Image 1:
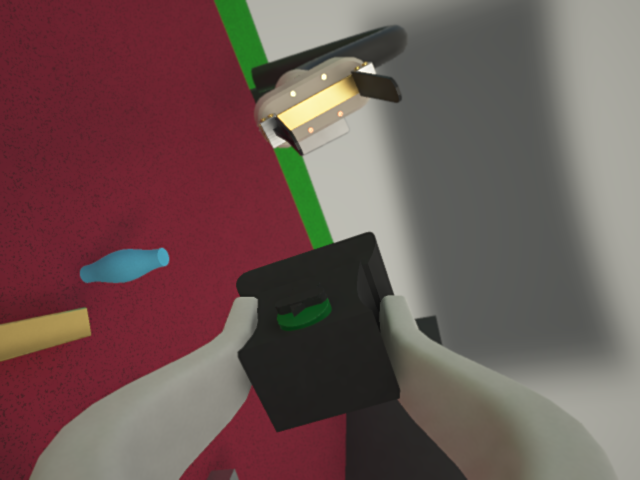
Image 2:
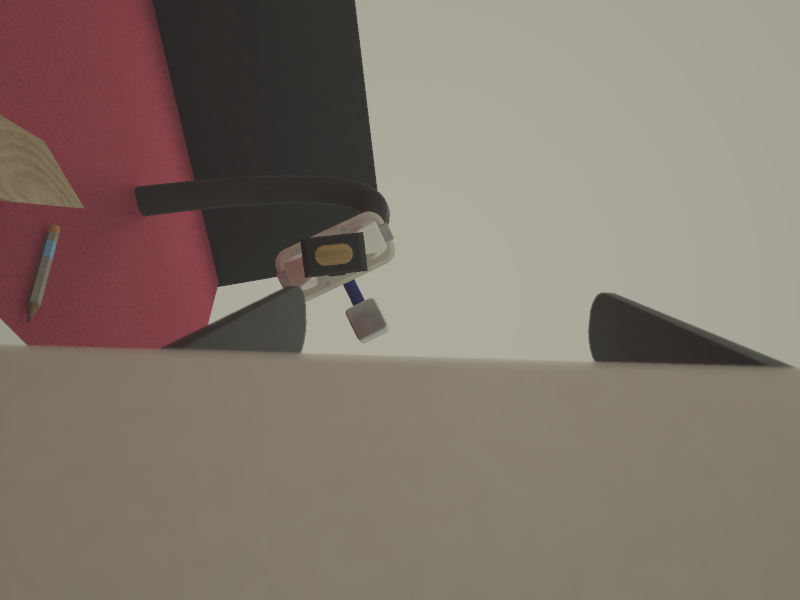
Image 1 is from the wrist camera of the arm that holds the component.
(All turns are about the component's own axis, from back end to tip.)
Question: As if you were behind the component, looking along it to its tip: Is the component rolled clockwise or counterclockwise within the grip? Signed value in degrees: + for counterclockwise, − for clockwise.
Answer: 19
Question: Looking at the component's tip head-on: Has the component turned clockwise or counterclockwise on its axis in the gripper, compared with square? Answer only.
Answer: Clockwise
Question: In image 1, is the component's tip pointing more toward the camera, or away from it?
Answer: Away
